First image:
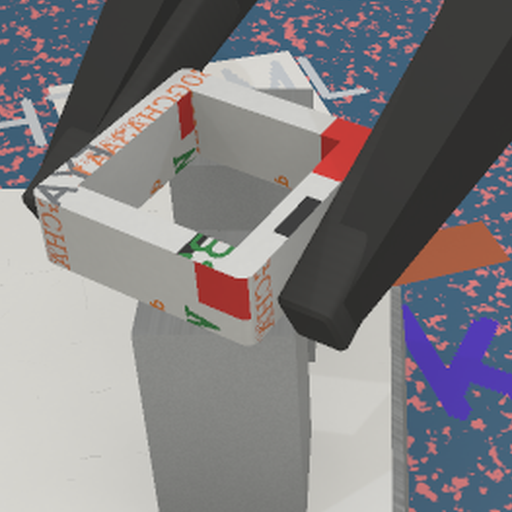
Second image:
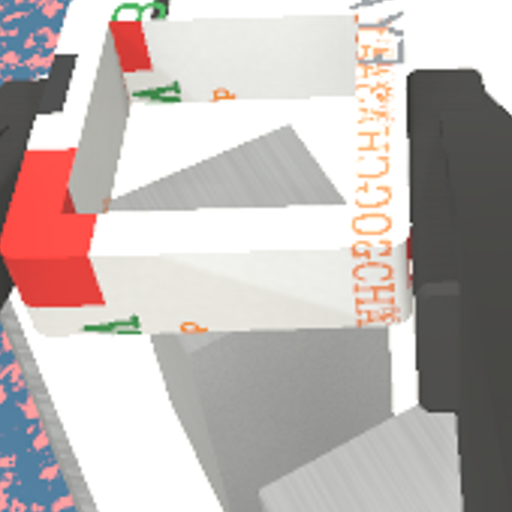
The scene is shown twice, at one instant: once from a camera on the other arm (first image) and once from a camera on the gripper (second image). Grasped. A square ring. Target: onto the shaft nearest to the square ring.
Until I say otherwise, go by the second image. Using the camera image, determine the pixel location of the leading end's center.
(238, 188)

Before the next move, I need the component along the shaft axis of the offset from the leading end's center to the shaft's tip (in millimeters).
6.4

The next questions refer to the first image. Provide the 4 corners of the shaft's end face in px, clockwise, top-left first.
(153, 230), (302, 230), (295, 335), (130, 334)

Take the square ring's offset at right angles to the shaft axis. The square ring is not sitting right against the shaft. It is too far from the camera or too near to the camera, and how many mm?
Too far from the camera, by 1.1 mm.

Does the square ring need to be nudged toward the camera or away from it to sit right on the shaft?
Toward it

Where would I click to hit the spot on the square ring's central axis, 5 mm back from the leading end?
(214, 194)

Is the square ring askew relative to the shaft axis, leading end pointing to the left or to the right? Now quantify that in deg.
0 degrees

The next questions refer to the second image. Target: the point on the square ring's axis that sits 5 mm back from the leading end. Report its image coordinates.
(229, 145)

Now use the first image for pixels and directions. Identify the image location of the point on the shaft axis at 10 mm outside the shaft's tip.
(214, 211)

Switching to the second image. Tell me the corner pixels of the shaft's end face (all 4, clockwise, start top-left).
(105, 201), (289, 123), (386, 257), (186, 354)

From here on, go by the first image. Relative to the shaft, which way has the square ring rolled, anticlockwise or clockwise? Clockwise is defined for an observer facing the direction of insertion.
clockwise

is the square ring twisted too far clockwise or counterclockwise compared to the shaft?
clockwise

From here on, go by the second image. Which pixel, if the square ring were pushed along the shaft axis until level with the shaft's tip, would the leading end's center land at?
(247, 238)

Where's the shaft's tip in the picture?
(242, 228)

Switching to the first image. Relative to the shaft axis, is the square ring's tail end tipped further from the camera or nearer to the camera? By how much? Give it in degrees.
1 degree nearer

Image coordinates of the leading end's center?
(218, 230)

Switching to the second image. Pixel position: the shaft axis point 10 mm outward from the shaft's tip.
(227, 149)

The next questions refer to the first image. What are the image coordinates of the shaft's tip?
(220, 280)

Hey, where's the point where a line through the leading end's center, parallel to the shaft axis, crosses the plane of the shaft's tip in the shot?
(222, 273)

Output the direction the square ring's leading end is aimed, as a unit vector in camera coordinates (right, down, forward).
[0.02, 0.78, 0.63]

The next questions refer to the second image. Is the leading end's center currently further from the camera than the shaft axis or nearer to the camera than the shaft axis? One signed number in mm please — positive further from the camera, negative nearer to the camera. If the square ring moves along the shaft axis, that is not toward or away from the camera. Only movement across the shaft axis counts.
-1.1

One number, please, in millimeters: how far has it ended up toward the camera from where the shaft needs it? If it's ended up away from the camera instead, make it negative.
+1.1 mm
